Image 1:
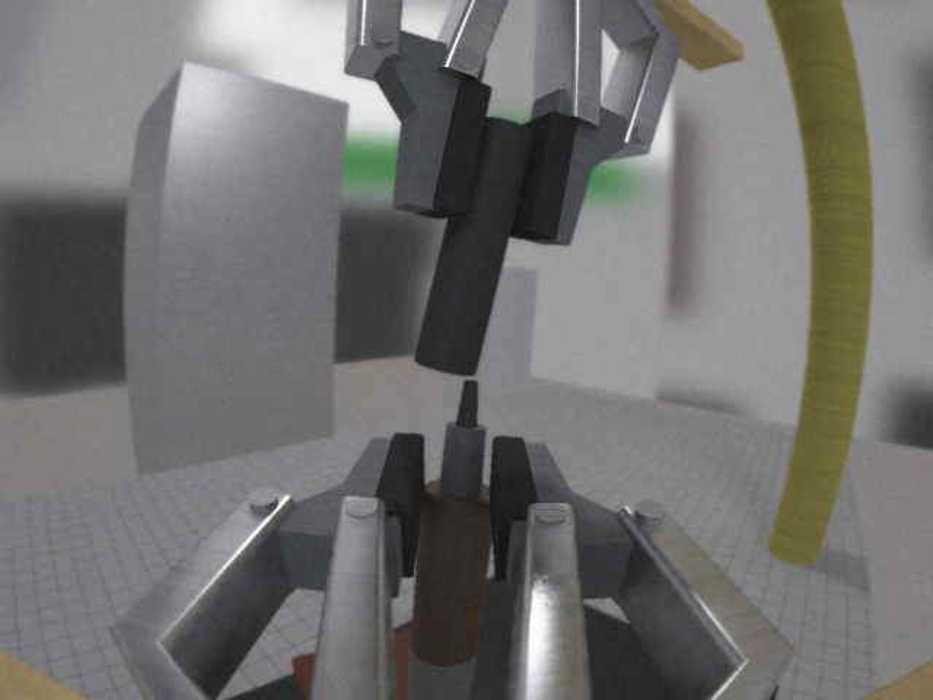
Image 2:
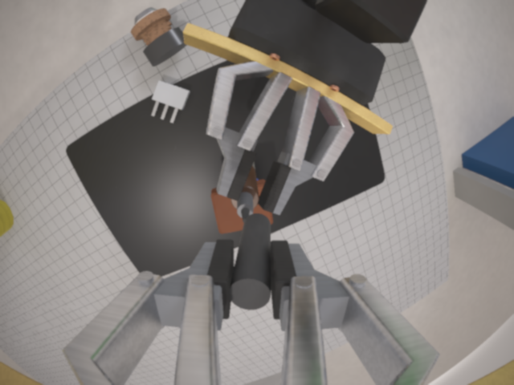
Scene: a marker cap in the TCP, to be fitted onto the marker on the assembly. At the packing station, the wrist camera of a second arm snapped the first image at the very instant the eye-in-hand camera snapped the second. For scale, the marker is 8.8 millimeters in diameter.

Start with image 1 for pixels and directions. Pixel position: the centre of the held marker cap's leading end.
(444, 367)
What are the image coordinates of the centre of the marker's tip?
(471, 380)
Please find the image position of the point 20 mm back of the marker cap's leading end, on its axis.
(469, 266)
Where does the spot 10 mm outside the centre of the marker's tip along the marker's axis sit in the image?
(476, 329)
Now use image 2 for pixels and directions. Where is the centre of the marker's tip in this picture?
(245, 220)
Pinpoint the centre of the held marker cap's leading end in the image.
(257, 225)
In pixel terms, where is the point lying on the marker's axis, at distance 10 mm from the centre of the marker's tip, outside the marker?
(246, 232)
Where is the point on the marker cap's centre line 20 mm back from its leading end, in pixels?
(254, 247)
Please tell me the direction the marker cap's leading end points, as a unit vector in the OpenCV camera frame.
[0.05, -0.31, 0.95]
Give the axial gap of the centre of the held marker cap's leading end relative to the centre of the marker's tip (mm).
2
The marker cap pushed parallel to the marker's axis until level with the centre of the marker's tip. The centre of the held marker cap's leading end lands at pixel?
(256, 223)
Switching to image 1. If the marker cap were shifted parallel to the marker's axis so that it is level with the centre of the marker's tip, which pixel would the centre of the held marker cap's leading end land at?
(443, 378)
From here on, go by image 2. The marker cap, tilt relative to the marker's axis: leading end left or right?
right
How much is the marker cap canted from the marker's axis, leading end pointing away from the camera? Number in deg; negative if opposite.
+7
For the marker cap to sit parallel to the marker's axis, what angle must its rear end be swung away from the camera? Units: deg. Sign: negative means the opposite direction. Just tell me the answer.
+7
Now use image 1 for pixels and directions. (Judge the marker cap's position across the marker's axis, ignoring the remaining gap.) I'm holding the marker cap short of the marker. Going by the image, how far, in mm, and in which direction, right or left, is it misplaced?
5 mm, left
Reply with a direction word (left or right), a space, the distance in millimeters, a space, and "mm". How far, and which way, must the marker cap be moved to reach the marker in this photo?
right 5 mm
